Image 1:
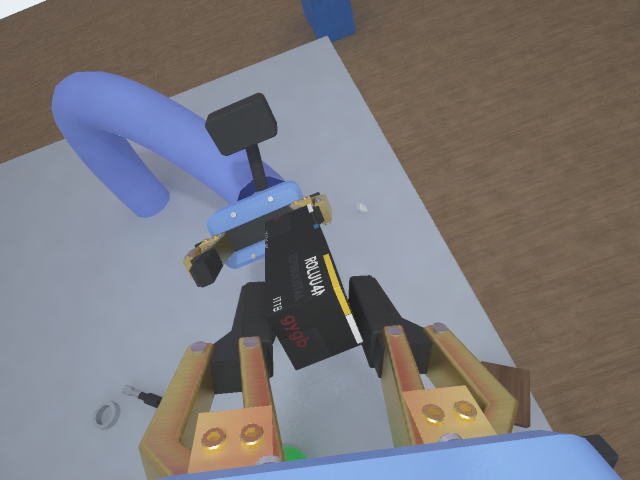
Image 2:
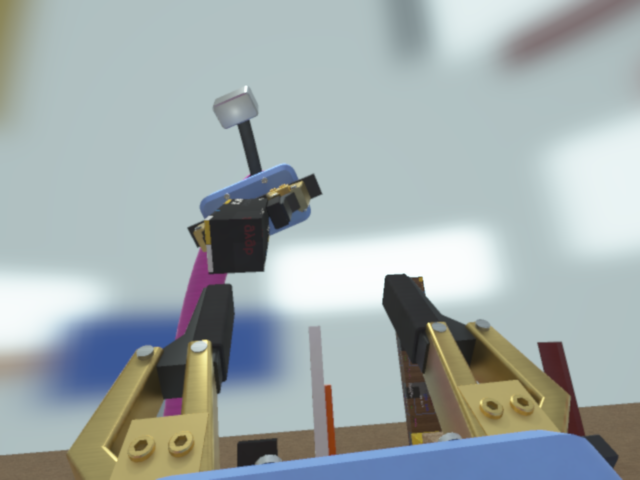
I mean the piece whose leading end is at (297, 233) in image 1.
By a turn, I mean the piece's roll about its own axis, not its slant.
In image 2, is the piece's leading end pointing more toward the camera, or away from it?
toward
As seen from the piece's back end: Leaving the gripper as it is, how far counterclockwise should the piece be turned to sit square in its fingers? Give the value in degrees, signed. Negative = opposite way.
-22
